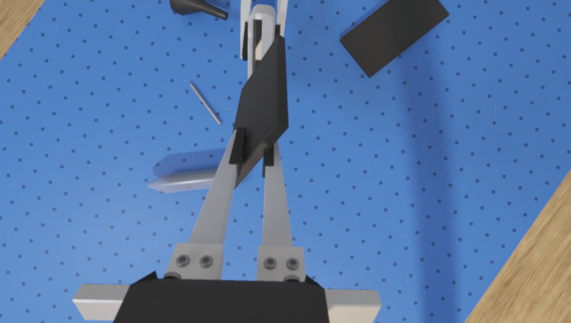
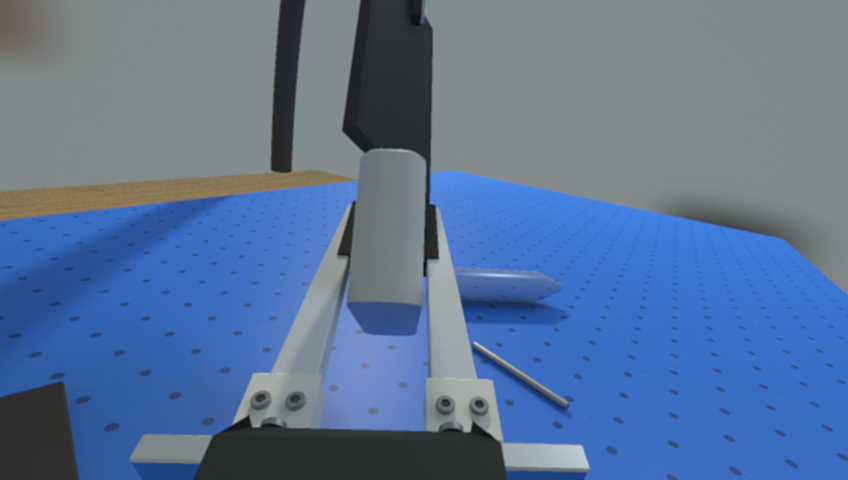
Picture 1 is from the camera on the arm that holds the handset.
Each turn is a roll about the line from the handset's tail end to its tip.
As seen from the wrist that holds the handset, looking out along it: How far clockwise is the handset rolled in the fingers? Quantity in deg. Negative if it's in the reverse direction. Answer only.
30.2
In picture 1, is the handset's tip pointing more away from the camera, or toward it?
Away
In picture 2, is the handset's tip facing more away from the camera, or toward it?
Toward
